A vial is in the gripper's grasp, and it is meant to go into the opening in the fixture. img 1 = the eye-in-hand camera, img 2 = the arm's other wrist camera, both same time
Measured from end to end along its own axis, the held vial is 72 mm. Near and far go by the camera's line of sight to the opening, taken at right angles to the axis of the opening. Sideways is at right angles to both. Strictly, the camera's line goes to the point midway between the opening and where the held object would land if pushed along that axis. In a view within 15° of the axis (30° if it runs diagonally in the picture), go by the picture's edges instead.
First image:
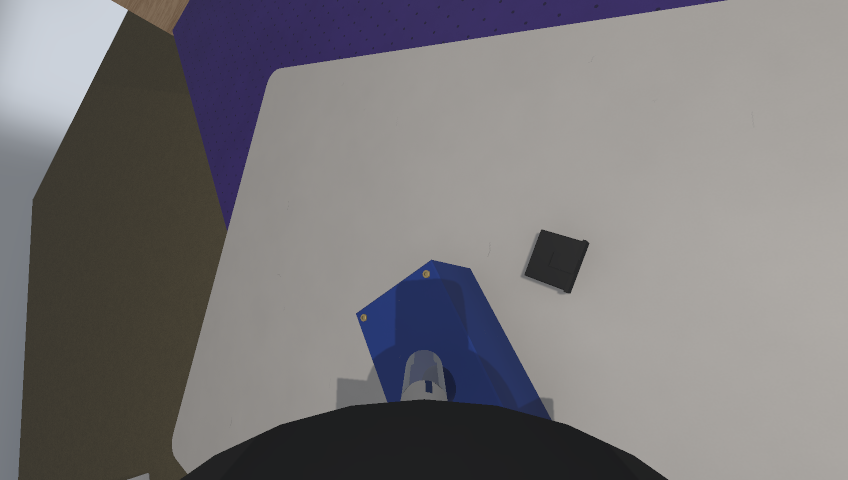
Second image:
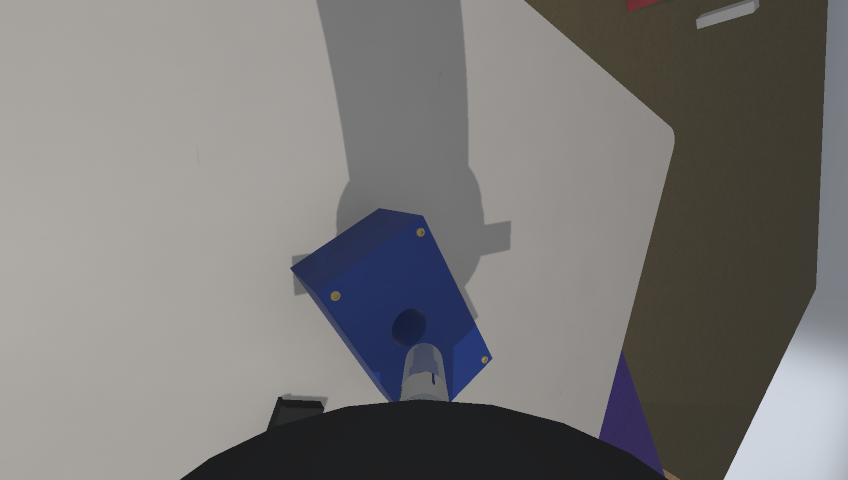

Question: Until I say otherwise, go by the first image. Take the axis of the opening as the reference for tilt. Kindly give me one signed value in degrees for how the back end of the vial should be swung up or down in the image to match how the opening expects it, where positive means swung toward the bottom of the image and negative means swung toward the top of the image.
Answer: -20.5°

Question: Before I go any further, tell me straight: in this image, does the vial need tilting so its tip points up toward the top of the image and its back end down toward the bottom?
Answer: No

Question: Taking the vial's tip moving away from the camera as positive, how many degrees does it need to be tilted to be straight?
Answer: -27.7°

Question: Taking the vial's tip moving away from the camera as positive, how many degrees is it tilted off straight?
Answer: 27.7°

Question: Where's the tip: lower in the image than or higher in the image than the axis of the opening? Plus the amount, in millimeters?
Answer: higher, 9.5 mm

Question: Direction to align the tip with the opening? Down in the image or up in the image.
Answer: down
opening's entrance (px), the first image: (438, 386)
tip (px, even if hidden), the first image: (424, 367)
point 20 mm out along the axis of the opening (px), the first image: (414, 394)
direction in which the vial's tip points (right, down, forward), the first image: [0.00, 0.00, 1.00]
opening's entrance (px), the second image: (409, 327)
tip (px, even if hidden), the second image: (424, 360)
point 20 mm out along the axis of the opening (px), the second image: (433, 344)
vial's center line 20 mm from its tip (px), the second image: (424, 378)
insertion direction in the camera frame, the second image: [-0.54, -0.15, 0.83]
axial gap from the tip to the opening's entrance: 13.8 mm
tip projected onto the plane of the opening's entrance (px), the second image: (408, 348)
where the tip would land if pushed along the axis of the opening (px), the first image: (439, 363)

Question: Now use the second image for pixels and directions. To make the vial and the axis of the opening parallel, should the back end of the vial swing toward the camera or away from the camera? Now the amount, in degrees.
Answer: away, 31.4 degrees

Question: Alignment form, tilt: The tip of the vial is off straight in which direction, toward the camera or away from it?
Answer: The tip is off straight by 31.4° away from the camera.

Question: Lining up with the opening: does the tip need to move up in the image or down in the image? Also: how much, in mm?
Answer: up, 7.9 mm
